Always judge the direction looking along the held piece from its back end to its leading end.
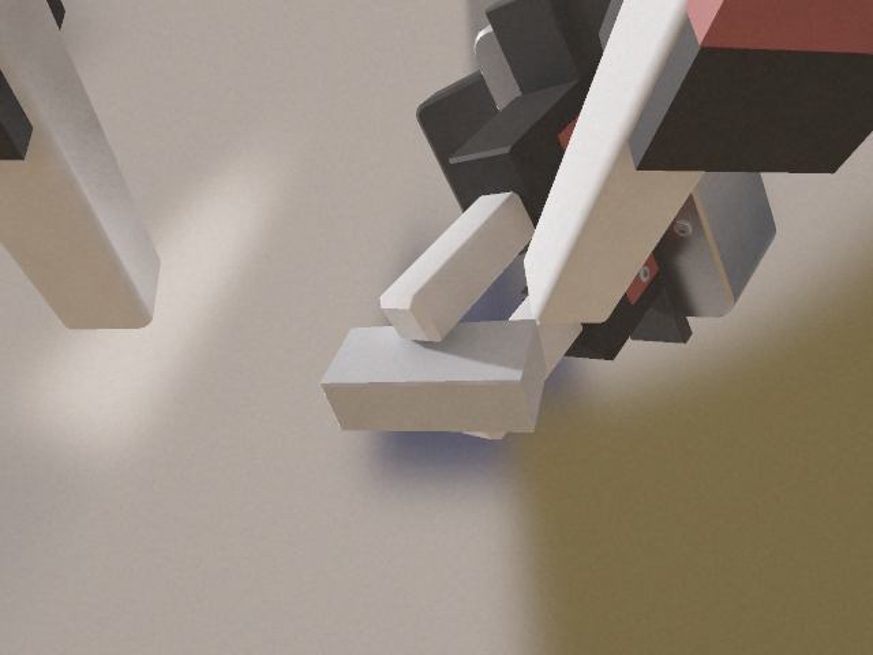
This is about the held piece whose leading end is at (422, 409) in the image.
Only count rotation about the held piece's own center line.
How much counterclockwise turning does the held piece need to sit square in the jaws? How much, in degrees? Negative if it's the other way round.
-13.6
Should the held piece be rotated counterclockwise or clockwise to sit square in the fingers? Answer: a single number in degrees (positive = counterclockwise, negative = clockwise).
-13.6
